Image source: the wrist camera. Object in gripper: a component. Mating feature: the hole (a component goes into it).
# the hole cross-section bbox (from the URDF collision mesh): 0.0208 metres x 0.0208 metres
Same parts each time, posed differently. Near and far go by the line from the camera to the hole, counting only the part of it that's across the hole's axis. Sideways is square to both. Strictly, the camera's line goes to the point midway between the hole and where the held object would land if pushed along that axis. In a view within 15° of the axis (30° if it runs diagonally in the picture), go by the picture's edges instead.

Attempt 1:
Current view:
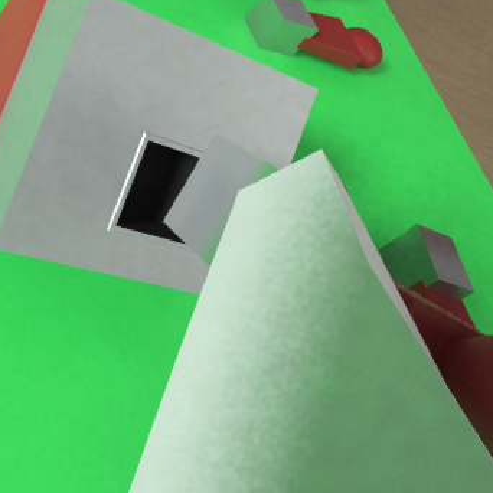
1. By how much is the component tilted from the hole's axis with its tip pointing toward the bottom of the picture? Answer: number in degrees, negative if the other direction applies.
-4
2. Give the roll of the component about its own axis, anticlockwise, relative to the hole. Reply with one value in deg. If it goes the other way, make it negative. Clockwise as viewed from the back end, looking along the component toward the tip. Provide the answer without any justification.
-9
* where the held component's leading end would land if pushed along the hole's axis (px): (179, 170)

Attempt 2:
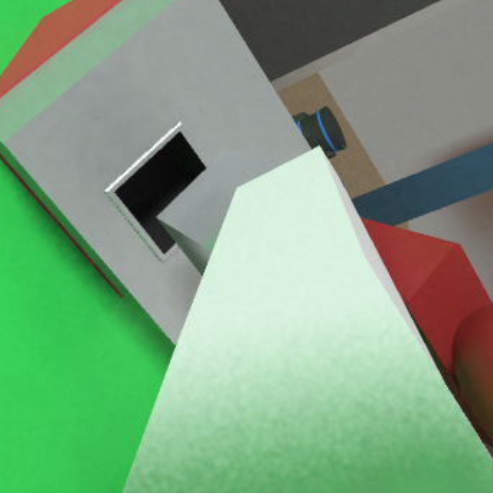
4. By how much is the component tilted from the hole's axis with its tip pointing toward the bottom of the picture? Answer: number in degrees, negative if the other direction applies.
0
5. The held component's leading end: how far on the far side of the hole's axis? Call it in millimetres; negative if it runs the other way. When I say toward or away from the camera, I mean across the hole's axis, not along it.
0.0
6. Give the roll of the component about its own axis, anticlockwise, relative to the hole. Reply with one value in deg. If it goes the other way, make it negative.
0
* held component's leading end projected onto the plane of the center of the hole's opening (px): (172, 192)

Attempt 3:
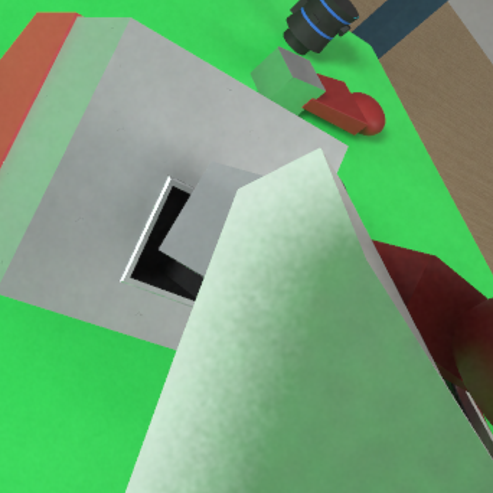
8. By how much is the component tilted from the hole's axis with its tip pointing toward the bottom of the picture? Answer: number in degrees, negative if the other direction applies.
3
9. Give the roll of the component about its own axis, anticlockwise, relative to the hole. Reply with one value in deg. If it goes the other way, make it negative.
-9
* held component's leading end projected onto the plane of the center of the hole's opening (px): (200, 218)

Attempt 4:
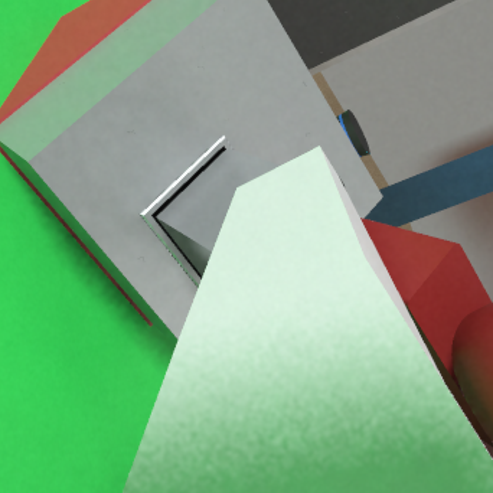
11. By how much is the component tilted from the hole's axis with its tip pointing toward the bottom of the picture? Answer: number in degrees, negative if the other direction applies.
0
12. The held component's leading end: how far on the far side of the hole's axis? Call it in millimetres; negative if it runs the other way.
-0.1
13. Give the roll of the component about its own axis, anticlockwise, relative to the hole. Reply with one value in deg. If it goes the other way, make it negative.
0
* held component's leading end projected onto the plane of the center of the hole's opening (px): (214, 214)

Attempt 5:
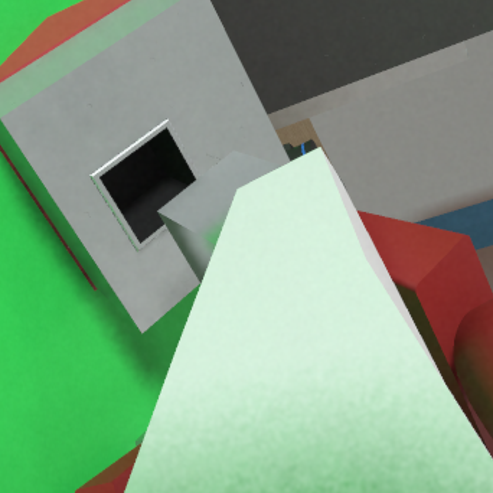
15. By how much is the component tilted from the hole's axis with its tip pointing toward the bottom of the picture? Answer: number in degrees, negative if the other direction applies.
0
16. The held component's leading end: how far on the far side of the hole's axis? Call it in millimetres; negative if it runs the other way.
0.1
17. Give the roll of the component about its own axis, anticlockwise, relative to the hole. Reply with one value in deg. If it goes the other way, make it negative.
0
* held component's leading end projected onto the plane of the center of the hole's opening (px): (153, 185)

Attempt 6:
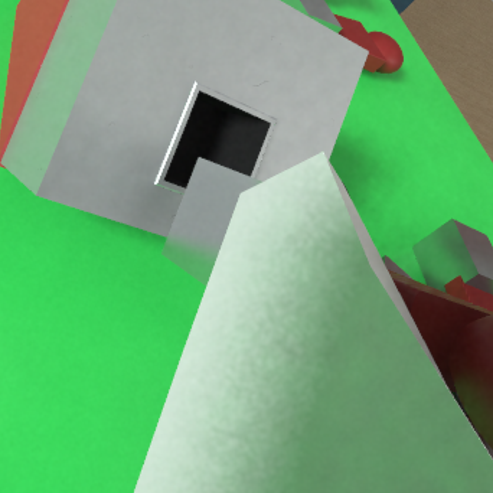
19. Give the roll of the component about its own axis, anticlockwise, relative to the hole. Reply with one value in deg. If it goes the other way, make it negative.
0
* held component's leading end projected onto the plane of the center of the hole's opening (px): (195, 206)

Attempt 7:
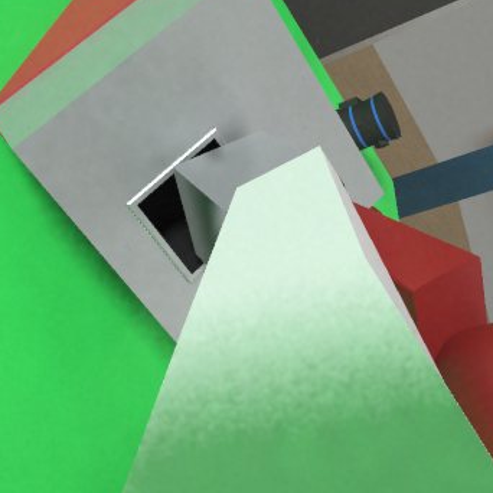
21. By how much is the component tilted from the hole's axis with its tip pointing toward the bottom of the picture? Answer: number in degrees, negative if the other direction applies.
-3
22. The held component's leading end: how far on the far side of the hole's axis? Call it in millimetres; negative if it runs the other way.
1.6
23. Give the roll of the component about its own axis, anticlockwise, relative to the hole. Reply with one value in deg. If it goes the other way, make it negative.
-19
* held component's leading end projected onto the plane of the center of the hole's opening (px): (223, 188)

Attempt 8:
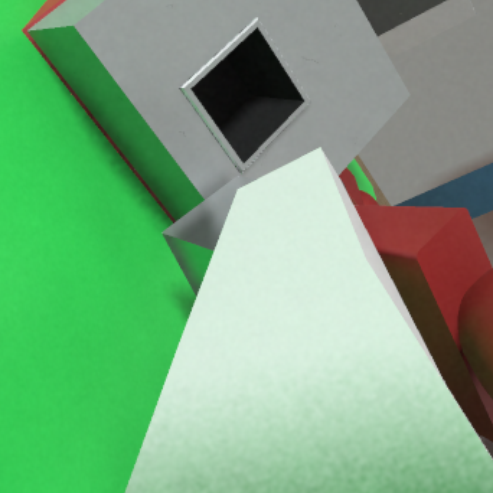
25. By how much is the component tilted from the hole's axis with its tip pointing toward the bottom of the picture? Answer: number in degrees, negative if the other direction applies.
4
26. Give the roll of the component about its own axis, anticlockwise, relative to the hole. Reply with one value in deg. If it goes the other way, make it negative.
-10
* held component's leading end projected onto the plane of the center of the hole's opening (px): (216, 242)
